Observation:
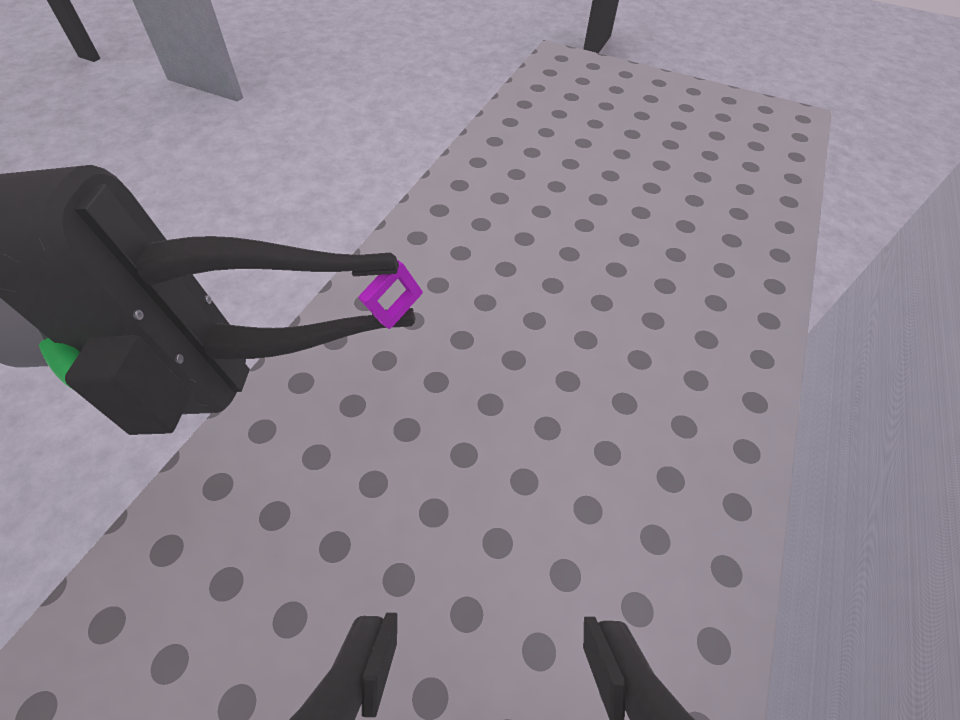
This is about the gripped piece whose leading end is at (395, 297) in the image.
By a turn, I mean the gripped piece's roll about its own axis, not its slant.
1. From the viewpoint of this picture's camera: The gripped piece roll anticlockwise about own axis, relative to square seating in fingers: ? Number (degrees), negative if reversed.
15
